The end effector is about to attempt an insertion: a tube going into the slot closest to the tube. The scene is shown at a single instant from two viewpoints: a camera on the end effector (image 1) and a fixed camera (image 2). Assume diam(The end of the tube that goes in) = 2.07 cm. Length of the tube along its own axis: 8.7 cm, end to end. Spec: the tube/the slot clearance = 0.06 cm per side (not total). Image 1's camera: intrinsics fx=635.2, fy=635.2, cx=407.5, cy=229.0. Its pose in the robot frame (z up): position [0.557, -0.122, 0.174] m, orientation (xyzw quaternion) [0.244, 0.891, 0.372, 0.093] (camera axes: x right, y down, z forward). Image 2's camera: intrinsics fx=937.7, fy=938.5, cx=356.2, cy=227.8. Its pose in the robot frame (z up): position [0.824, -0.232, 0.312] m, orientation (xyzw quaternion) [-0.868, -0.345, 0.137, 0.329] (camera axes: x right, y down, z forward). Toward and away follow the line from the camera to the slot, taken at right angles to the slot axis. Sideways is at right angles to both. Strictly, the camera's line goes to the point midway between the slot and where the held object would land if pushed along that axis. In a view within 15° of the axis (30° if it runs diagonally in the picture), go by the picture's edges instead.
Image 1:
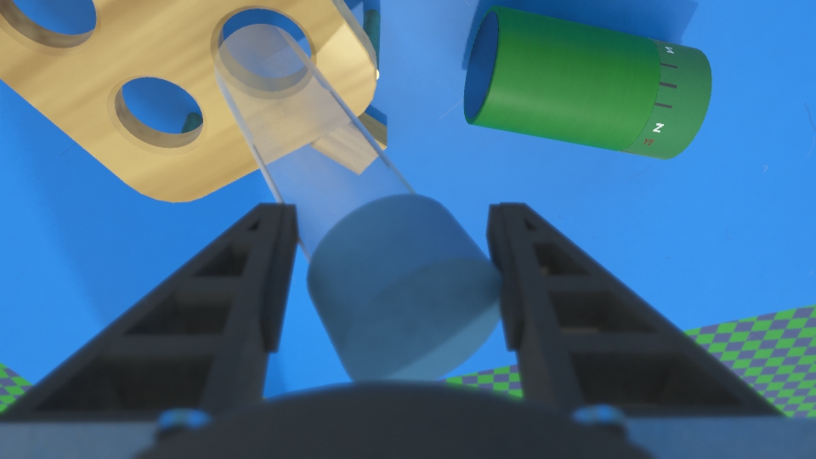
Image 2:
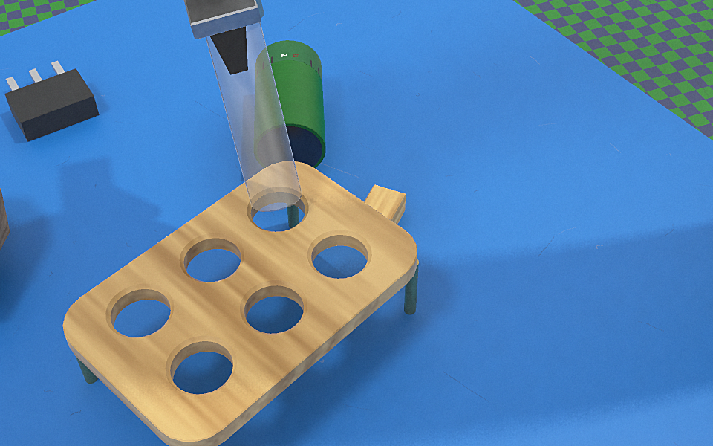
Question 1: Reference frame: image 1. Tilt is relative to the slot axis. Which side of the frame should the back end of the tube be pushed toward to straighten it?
Left
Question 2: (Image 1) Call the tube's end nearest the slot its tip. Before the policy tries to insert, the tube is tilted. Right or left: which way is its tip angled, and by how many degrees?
Left, 21 degrees
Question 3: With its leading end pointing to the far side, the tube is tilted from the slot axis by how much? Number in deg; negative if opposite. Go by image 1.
14
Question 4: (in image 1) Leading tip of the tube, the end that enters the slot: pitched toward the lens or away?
Away
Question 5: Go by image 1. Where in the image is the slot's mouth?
[264, 55]
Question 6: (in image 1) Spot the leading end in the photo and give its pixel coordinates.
[258, 66]
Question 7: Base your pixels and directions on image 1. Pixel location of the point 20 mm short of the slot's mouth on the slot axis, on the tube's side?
[250, 103]
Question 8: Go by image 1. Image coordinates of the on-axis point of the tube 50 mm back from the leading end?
[333, 182]
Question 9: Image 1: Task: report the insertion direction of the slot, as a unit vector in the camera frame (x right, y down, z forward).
[-0.02, -0.71, 0.71]
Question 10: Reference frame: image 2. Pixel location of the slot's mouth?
[277, 208]
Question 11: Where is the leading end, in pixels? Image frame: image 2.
[277, 201]
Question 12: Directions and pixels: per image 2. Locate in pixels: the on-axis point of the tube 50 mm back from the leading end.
[246, 80]
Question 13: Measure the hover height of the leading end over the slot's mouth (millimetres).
4.9 mm
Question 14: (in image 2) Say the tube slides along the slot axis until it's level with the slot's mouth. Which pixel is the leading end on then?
[278, 209]
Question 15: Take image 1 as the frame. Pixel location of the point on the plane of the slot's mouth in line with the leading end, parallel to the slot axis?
[262, 55]
